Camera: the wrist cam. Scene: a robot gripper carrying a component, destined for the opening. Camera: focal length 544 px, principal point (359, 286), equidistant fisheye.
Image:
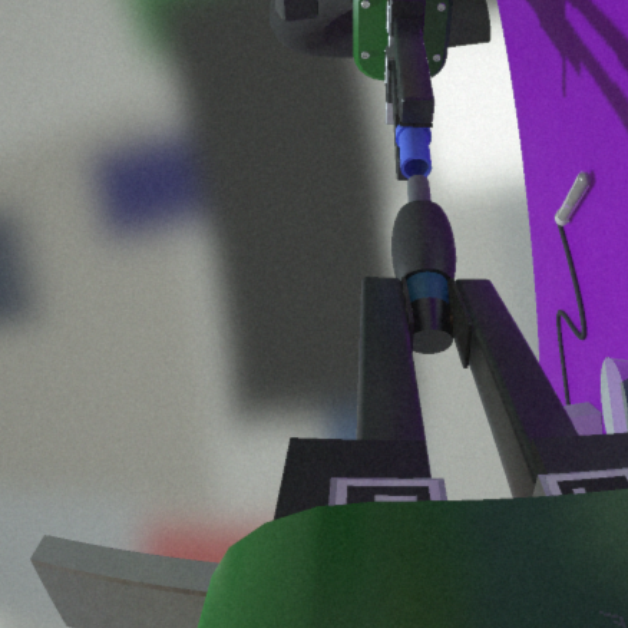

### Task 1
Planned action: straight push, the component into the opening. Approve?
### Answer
Yes. It's lined up and straight, so guide it straight in.
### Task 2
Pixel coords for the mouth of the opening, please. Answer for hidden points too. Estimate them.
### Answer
(416, 168)
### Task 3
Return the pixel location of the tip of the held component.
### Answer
(417, 182)
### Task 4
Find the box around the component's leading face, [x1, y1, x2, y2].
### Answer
[407, 174, 428, 190]
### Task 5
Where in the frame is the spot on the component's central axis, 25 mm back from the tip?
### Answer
(421, 229)
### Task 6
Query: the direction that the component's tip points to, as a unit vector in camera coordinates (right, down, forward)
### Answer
[0.02, -0.79, 0.62]
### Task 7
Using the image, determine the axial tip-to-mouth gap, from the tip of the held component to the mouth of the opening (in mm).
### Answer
9
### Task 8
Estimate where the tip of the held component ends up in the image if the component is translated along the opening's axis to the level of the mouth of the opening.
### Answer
(416, 168)
